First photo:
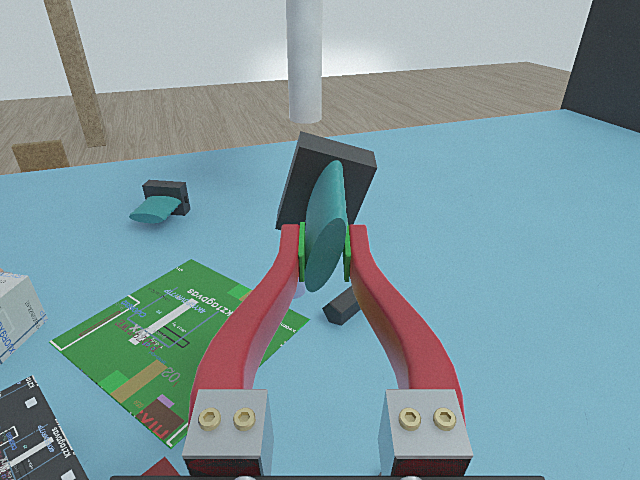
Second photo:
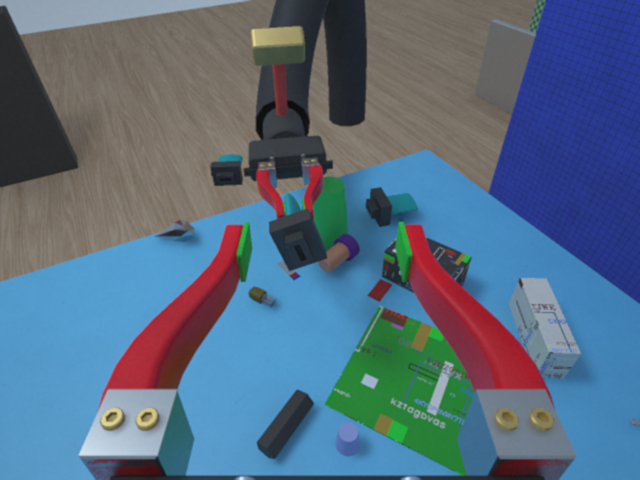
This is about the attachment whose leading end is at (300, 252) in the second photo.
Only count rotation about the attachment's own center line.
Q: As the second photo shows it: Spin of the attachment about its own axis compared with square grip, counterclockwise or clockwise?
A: counterclockwise
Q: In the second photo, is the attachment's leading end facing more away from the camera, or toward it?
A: toward
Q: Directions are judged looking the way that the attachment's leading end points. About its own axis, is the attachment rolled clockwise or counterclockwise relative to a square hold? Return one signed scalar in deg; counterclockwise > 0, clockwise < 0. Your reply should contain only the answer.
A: -17
